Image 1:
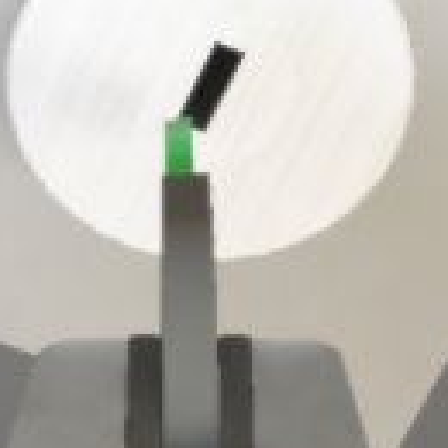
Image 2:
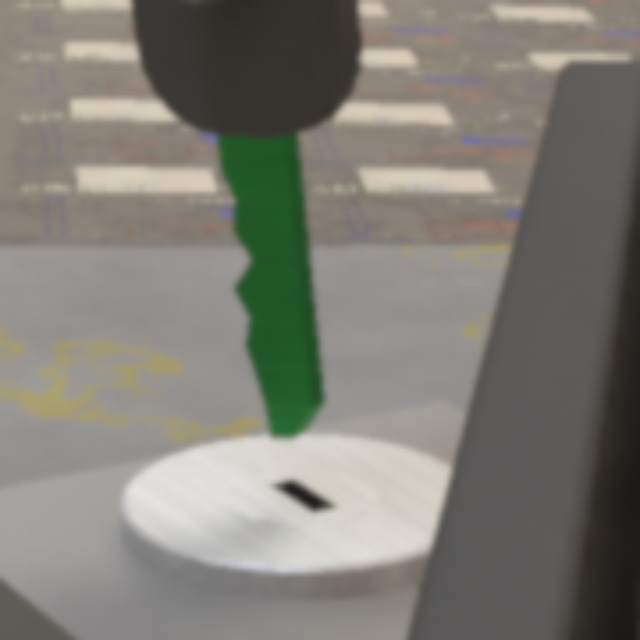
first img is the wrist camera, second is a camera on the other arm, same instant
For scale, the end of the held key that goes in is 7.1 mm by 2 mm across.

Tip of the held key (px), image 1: [177, 131]
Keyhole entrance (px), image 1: [210, 87]
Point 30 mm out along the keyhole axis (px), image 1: [215, 316]
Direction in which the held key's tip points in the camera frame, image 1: [-0.03, -0.20, 0.98]
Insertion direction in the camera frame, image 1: [-0.01, -0.35, 0.94]
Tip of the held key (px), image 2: [288, 436]
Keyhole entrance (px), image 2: [303, 496]
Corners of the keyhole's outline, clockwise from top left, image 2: [268, 484], [294, 479], [339, 507], [313, 513]
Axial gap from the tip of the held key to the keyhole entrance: 6.6 mm
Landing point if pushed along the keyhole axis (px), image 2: [286, 505]
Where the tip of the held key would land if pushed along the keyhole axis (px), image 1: [177, 87]
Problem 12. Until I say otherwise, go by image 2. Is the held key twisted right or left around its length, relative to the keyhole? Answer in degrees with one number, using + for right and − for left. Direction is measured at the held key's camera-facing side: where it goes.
24.3
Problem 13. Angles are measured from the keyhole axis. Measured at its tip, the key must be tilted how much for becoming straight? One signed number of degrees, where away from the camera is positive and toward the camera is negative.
+6.0°
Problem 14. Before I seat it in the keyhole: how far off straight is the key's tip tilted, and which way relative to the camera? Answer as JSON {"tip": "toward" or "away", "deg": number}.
{"tip": "toward", "deg": 6.0}
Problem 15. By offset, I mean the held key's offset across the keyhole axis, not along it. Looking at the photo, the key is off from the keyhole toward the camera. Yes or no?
Yes
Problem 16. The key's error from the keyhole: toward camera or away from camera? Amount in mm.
Toward camera, 2.0 mm.
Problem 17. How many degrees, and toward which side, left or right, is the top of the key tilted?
6.8 degrees, left
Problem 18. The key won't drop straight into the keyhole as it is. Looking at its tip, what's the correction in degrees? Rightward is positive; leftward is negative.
-6.8°
